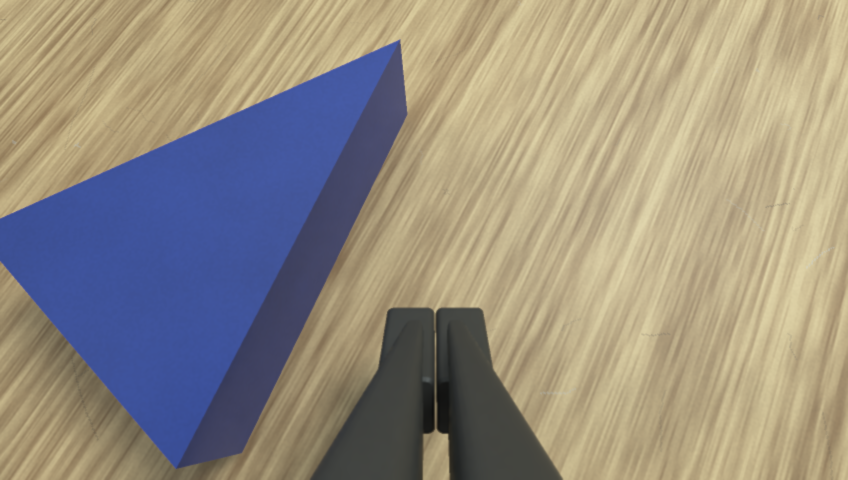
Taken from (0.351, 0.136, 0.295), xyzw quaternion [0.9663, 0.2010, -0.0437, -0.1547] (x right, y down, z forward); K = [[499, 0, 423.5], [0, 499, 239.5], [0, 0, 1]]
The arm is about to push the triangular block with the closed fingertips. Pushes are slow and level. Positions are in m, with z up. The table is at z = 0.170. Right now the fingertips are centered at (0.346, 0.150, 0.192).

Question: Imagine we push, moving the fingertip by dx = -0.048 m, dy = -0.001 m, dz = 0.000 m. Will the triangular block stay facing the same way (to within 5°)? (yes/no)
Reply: yes
